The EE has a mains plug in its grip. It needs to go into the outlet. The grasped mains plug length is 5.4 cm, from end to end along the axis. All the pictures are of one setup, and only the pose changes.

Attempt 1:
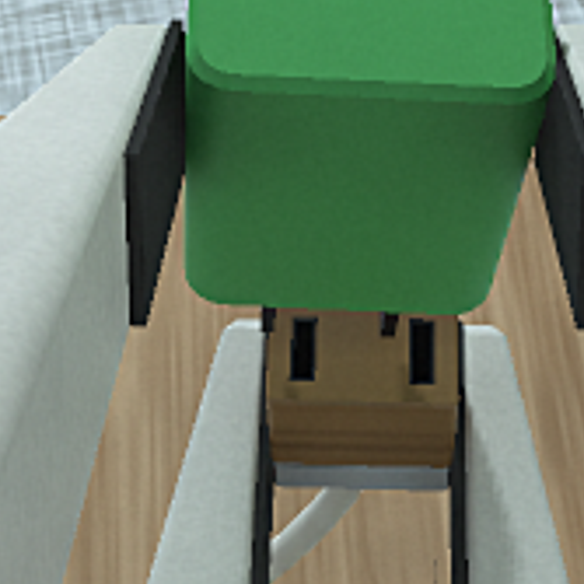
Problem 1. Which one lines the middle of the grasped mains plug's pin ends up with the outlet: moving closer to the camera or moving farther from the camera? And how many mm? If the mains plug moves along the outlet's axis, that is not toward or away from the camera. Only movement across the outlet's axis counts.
Closer, 3.0 mm

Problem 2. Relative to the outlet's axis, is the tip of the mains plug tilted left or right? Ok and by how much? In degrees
Left, 5°

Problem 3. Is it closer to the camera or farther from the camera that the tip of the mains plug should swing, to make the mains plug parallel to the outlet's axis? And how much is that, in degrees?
0°

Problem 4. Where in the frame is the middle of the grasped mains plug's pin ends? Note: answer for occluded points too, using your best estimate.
(327, 309)

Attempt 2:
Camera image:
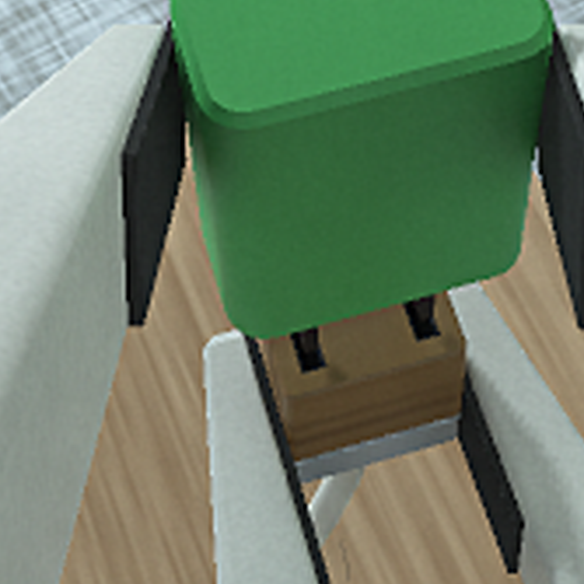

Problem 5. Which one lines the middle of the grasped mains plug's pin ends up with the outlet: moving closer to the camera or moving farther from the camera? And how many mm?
Closer, 0.2 mm

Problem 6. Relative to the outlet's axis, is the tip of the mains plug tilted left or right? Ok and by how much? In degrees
0°

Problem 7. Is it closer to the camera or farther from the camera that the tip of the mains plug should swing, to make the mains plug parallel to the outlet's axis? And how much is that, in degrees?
0°

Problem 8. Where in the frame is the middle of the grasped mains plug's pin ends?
(360, 310)
